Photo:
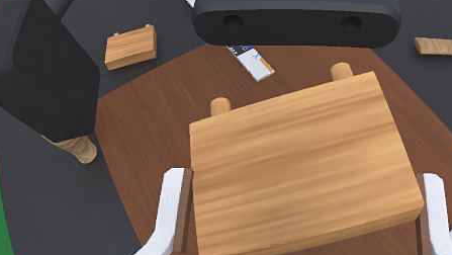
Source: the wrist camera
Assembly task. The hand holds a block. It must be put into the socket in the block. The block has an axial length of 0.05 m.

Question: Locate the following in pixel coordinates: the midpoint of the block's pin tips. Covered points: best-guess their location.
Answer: (278, 84)

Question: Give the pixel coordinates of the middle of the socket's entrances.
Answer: (292, 21)

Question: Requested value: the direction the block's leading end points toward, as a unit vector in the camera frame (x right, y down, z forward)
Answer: [-0.20, -0.87, 0.45]

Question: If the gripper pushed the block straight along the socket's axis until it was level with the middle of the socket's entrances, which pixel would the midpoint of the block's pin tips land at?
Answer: (282, 32)

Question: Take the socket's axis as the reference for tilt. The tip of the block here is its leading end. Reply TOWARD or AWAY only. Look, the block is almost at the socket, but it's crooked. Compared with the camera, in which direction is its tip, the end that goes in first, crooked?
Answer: AWAY

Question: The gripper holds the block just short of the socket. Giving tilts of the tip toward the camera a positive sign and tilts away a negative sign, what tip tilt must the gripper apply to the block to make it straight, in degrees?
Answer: +9°

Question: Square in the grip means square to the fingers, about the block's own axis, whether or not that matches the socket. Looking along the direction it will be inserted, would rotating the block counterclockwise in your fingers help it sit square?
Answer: No

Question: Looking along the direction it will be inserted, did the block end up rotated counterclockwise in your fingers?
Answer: Yes

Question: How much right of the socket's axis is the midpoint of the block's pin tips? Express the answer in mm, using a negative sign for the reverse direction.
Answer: -3

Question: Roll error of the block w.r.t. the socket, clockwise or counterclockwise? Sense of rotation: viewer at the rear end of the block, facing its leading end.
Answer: Counterclockwise

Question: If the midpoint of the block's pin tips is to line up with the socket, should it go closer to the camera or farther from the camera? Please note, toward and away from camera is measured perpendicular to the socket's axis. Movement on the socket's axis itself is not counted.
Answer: Closer

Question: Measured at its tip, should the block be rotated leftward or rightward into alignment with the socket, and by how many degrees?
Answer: Rightward, 12°
